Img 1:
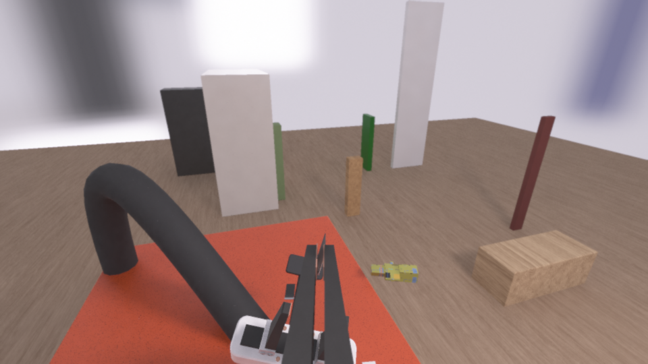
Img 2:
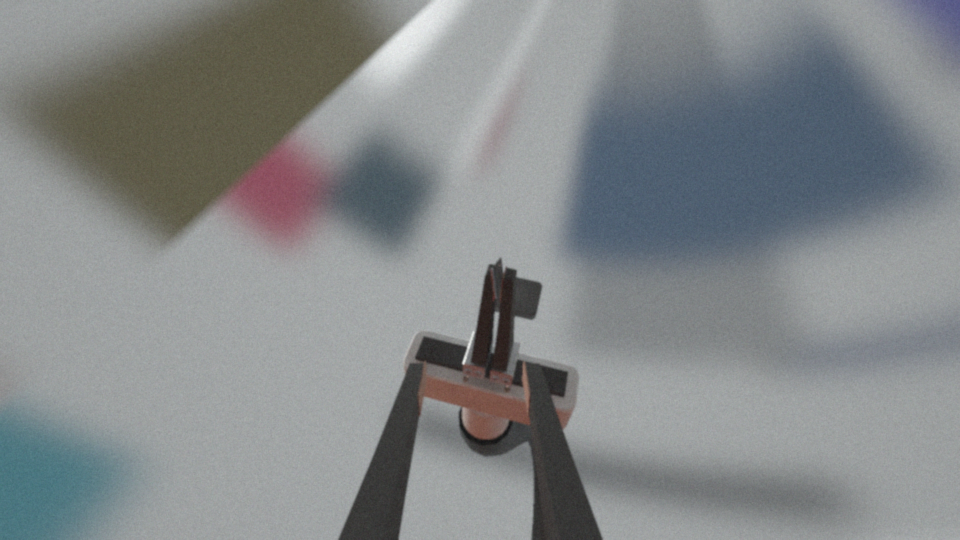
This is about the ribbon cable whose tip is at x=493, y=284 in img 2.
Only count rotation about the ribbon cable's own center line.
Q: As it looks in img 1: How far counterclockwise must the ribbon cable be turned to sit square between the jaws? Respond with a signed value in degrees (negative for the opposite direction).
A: 18
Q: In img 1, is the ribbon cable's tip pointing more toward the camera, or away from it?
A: away
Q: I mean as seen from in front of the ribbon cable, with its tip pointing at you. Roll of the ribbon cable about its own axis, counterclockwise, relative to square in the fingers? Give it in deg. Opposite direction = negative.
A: 18
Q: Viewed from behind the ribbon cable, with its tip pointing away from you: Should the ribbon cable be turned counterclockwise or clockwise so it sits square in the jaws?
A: counterclockwise
